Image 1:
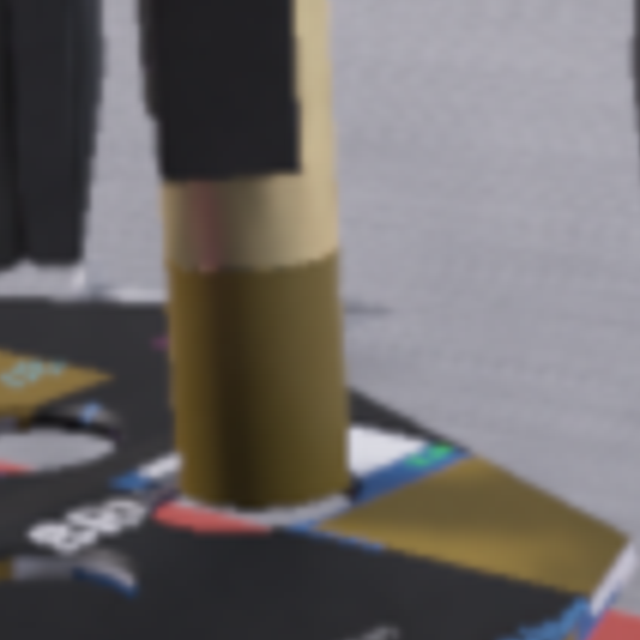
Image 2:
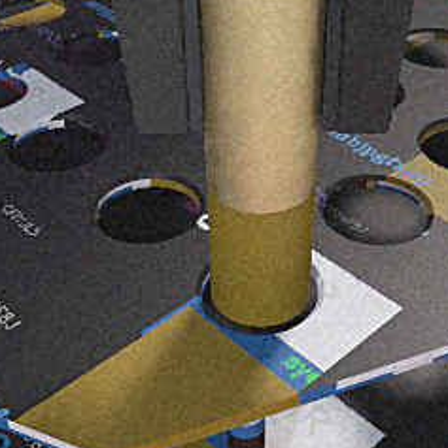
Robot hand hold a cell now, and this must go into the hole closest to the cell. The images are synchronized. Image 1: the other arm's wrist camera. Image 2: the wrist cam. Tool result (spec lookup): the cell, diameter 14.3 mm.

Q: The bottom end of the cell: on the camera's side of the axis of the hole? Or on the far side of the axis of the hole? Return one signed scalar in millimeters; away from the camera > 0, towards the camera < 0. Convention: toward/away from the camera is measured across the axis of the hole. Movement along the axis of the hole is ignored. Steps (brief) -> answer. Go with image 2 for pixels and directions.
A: Image 2: lower end at [260, 292], hole at [260, 287]
Image 1: lower end at [265, 486], hole at [250, 490]
Let g be the gap along the axis, d the offset away from image 2's camera, and s the offset to the right in image 2
s ≈ 0.0 mm
In image 2 it looks -0.7 mm out along the axis: 0.72 g + 0.7 d = -0.7
In image 1 it looks 1.2 mm across the axis (right is positive): -1.0 d - 0.06 s = 1.2
Solving: g = 0.2 mm, d = -1.2 mm
So: -1.2

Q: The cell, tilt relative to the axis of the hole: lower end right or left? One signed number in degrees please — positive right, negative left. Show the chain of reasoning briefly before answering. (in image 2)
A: Lower end at [260, 292]
30 mm back along its center line: [262, 118]
If it were straight, that would be at [259, 118]
The difference has a component of 2.2 px right
At about 8.04 px/mm, that's 2.2 / 8.04 = 0.3 mm
Its back end leans asin(0.3 / 30) = 1° that way, so its lower end points left
So: -1

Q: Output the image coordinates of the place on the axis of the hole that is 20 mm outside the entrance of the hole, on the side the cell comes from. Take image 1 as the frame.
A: [237, 257]

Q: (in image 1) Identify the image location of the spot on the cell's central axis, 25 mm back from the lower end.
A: [248, 193]

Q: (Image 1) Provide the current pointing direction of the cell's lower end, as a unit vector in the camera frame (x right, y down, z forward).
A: [0.05, 0.95, 0.30]

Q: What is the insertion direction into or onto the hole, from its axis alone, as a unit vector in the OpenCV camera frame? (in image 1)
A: [0.05, 0.95, 0.30]

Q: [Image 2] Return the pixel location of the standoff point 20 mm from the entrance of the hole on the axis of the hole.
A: [259, 178]

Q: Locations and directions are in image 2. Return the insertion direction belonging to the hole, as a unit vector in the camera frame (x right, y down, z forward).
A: [0.00, 0.81, 0.58]

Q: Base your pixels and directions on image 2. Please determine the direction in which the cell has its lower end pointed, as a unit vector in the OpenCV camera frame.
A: [-0.01, 0.81, 0.58]

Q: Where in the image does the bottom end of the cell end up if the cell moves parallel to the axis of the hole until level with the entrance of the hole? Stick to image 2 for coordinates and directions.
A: [260, 293]

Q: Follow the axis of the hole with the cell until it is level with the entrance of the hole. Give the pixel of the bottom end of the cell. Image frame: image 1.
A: [265, 489]

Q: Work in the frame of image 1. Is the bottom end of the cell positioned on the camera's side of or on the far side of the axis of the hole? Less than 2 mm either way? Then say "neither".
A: neither

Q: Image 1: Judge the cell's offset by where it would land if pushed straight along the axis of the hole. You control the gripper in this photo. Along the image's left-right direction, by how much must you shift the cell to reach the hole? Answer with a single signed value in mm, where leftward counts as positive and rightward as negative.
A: +1.2 mm

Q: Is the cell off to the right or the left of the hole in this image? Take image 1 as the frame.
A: The right
